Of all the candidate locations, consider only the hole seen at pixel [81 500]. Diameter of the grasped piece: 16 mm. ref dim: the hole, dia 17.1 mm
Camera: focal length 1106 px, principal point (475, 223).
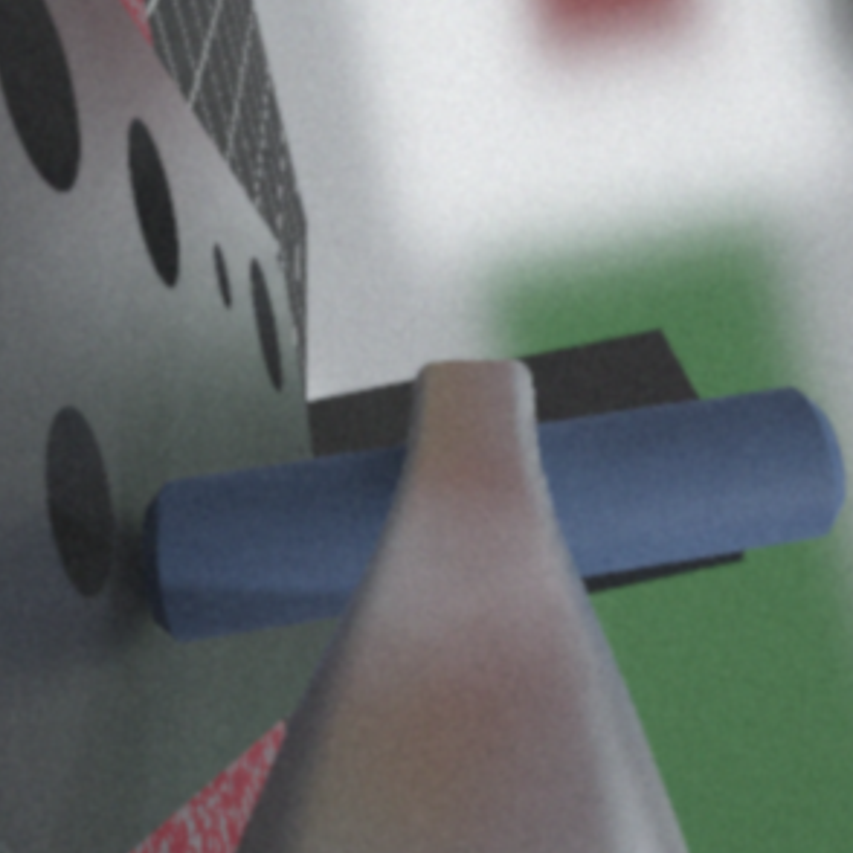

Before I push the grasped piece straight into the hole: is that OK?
No. Swing the grasped piece's back end 3.0 degrees up in the image and 2.9 degrees toward the camera, pivoting on its leading end. Shift the grasped piece 7.2 mm up in the image and 15.2 mm toward the camera. Then slide it straight in.
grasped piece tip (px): (155, 563)
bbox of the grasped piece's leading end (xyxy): [141, 503, 169, 625]
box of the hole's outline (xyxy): [45, 405, 113, 598]
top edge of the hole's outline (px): (69, 405)
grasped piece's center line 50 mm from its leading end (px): (633, 487)
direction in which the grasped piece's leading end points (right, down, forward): [-0.99, 0.13, -0.10]
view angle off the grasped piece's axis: 77.8 degrees
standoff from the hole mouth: 1.6 mm
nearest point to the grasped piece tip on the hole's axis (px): (98, 496)
